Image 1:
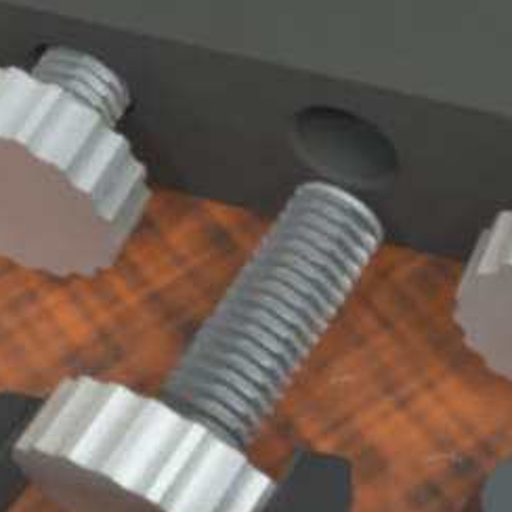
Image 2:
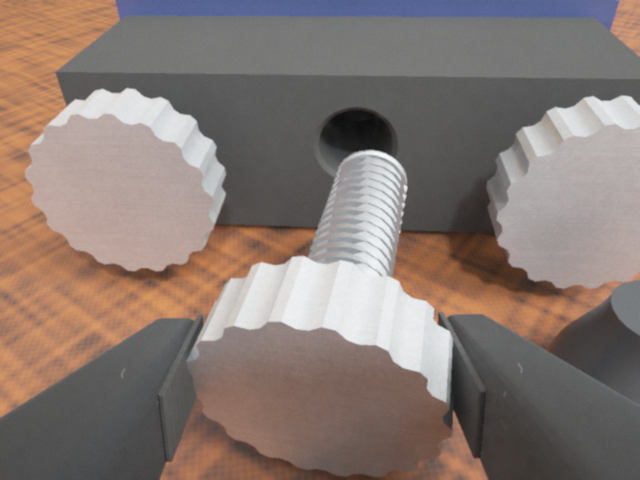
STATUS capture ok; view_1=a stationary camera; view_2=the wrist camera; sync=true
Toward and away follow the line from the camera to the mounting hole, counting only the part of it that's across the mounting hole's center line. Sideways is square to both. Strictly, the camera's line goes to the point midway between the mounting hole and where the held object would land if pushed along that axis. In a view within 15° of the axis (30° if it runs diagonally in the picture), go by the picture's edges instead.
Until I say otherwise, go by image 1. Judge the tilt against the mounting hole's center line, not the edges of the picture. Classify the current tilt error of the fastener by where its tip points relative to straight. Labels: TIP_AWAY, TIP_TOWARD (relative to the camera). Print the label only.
TIP_TOWARD
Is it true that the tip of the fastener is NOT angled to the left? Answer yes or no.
yes
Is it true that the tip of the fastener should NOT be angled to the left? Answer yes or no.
no
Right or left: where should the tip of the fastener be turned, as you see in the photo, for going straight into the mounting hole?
left
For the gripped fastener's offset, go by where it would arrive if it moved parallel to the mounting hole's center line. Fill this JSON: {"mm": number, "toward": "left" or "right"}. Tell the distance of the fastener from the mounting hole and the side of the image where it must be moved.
{"mm": 4.4, "toward": "left"}
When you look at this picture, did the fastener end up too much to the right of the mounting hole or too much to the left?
right
